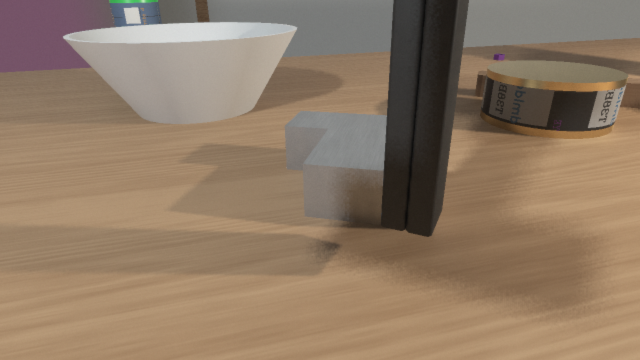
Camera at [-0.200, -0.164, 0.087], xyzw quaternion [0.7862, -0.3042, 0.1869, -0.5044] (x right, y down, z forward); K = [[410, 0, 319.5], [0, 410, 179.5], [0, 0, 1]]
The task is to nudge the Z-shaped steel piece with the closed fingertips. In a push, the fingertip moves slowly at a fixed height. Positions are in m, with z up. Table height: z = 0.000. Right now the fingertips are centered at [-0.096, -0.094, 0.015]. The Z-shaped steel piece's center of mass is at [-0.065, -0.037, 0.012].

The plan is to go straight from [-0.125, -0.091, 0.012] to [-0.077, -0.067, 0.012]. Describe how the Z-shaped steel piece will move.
It slides, and turns counterclockwise by about 10° (seen from above).
